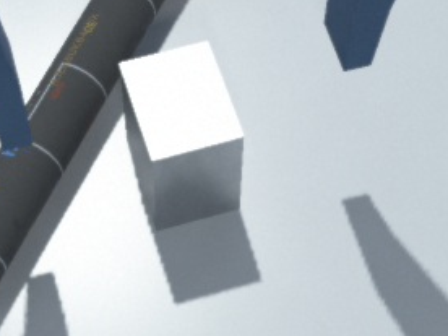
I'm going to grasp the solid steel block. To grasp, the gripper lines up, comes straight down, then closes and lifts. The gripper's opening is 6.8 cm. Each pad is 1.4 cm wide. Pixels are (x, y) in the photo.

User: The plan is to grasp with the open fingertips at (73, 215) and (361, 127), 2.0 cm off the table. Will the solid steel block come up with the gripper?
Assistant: Yes
